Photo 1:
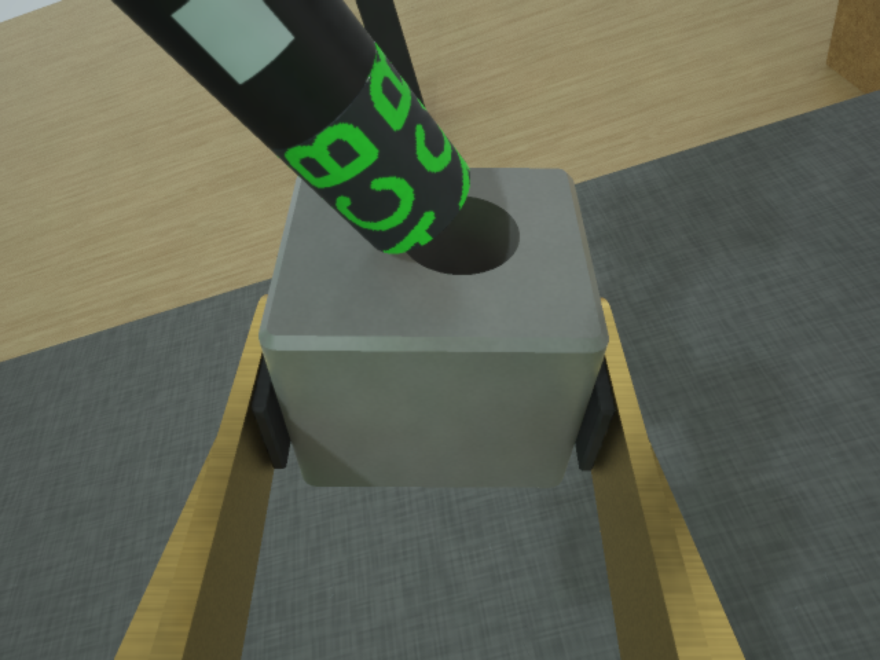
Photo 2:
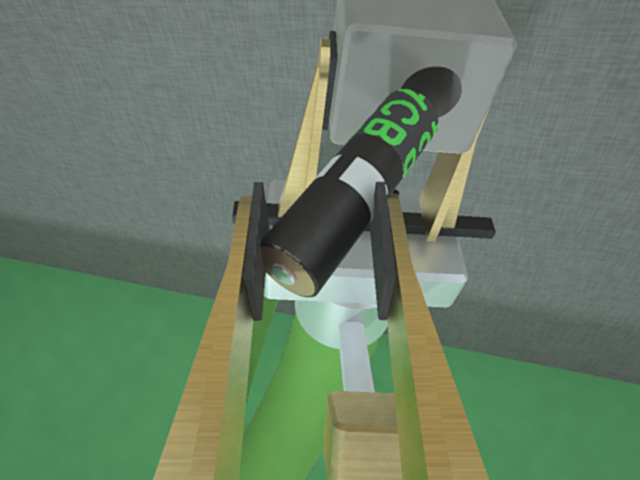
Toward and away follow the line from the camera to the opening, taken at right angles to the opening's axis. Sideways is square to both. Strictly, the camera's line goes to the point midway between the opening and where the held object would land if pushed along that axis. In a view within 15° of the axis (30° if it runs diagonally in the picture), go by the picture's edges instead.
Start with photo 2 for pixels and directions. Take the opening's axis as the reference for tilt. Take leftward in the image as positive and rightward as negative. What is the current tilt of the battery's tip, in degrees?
-32°
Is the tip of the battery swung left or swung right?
It's swung right.
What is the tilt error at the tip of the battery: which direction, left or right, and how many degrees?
Right, 32°
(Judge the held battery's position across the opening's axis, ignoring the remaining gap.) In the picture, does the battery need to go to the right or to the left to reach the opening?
It needs to go to the right.
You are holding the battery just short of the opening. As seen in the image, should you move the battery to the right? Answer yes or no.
Yes
